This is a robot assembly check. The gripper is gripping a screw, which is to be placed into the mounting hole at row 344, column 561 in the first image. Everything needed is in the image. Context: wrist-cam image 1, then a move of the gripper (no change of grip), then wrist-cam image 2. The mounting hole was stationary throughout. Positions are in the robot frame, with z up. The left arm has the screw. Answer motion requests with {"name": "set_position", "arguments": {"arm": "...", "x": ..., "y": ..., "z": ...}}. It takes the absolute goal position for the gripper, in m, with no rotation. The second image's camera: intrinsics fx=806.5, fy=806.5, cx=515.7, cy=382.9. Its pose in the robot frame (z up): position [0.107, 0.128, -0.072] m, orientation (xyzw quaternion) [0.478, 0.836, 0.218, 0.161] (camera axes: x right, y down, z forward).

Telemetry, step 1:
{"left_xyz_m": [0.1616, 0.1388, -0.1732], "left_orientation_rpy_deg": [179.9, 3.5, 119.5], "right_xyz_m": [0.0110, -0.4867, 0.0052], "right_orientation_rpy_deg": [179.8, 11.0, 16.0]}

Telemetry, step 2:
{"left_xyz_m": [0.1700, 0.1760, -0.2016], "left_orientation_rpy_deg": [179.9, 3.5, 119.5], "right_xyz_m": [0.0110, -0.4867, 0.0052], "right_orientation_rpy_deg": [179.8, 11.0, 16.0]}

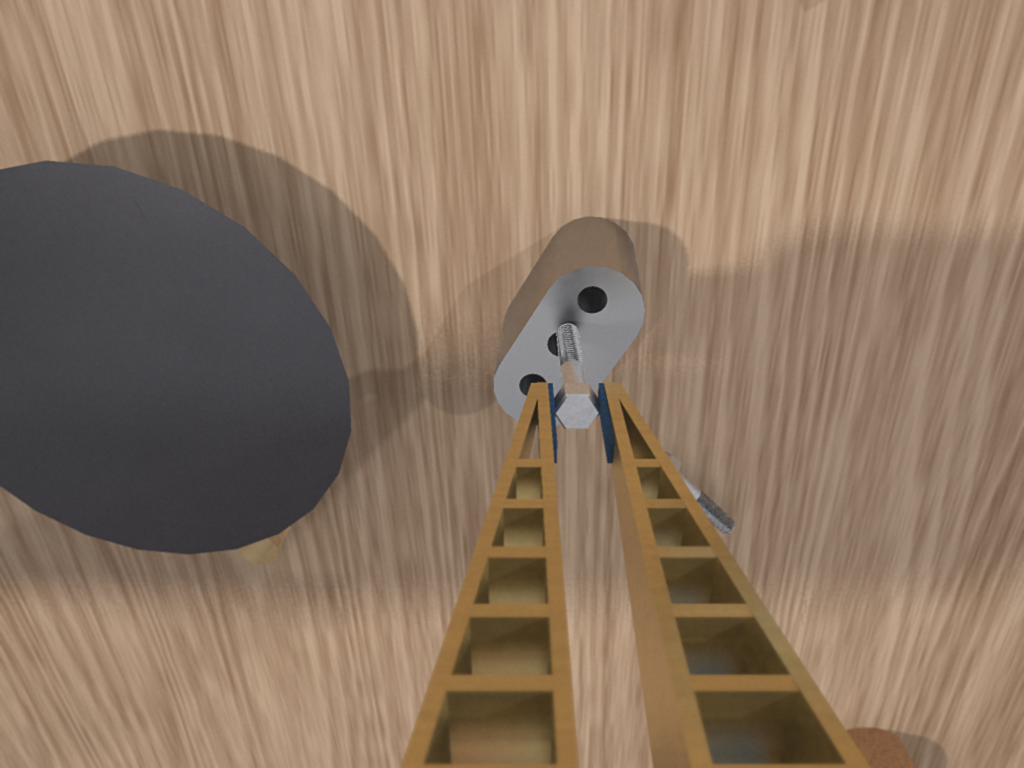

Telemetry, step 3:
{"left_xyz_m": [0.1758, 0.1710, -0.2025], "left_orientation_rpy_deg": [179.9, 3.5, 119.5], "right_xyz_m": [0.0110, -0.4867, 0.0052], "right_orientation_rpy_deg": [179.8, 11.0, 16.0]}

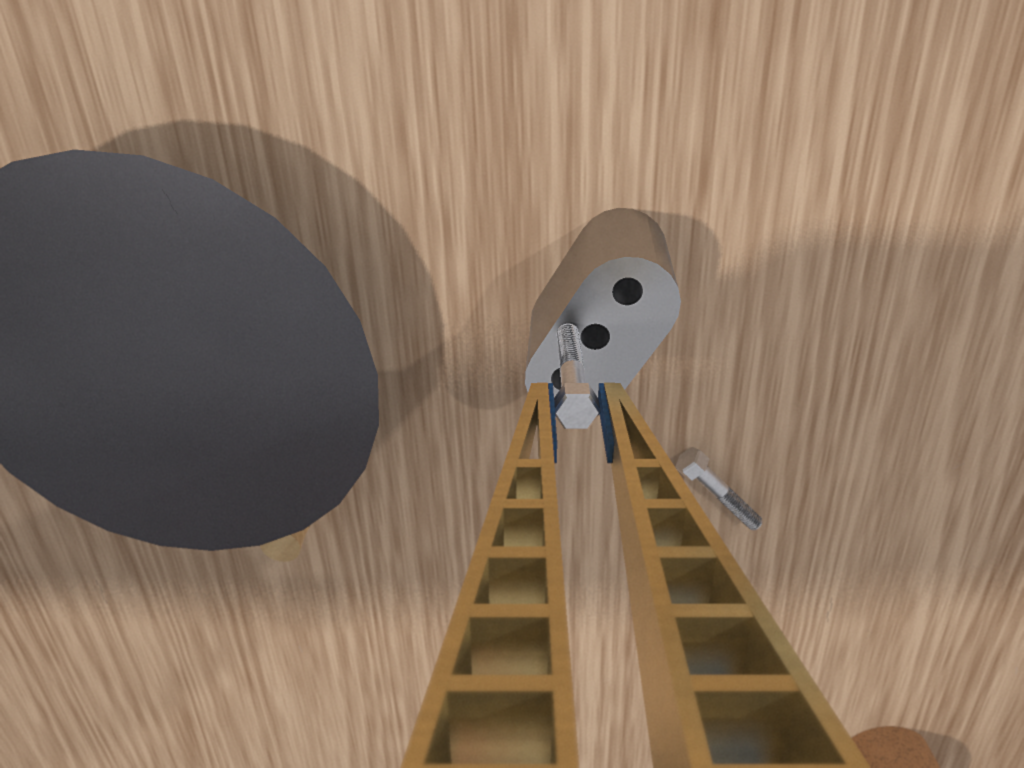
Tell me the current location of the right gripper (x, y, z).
[0.0110, -0.4867, 0.0052]

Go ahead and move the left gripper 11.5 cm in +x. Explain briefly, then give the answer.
Now at [0.1758, 0.1710, -0.2025]
Move by [0.1150, 0.0000, 0.0000]
x: 0.1758 + 0.1150 = 0.2908
y: 0.1710 + 0.0000 = 0.1710
z: -0.2025 + 0.0000 = -0.2025
=> {"name": "set_position", "arguments": {"arm": "left", "x": 0.2908, "y": 0.1710, "z": -0.2025}}
